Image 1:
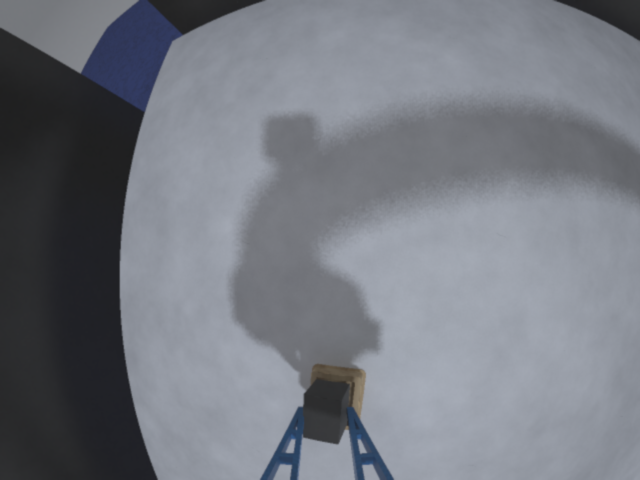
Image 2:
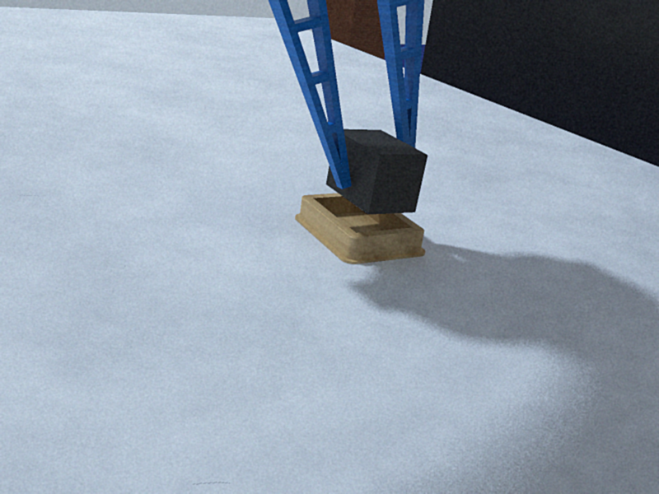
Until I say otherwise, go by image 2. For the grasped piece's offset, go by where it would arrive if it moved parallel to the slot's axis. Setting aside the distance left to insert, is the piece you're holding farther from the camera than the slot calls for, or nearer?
Nearer
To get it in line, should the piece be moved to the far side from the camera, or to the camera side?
To the far side from the camera, 4.2 mm.
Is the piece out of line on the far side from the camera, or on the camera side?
On the camera side, 4.2 mm.
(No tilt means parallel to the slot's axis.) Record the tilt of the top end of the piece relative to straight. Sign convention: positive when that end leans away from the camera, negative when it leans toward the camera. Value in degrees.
2°
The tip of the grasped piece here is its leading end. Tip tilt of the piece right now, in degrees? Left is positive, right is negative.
+2°
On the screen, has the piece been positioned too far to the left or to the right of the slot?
It has been positioned too far to the right.
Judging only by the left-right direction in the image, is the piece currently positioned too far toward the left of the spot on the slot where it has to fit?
No
